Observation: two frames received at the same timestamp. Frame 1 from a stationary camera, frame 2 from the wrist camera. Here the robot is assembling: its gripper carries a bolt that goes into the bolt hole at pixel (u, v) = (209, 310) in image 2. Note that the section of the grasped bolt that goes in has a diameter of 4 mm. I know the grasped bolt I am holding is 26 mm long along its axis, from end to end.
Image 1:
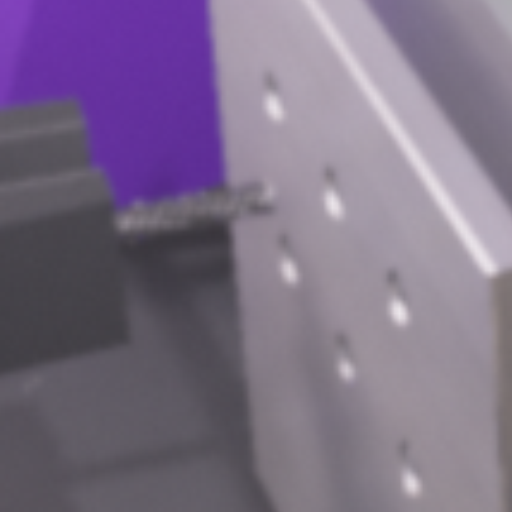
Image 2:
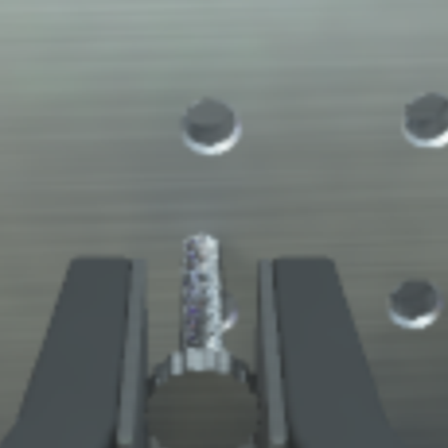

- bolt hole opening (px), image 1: (288, 258)
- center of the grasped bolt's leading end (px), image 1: (270, 196)
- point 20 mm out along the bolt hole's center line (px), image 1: (110, 299)
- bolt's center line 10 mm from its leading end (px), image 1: (179, 213)
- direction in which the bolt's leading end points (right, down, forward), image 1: [0.93, -0.18, 0.31]
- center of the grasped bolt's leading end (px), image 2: (202, 250)
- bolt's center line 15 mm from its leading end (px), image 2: (202, 338)
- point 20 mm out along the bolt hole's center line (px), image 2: (224, 436)
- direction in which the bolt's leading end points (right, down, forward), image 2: [0.00, -0.46, 0.89]
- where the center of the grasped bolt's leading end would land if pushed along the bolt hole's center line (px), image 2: (201, 244)
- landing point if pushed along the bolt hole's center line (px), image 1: (280, 194)
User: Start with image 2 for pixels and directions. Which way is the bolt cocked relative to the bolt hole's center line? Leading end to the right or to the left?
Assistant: right
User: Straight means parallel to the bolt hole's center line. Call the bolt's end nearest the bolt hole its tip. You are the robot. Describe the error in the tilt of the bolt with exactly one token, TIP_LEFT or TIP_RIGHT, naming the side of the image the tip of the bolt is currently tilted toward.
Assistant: TIP_RIGHT
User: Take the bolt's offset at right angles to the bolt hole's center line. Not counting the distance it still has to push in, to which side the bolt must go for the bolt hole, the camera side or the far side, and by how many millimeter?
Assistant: To the far side, 8.0 mm.
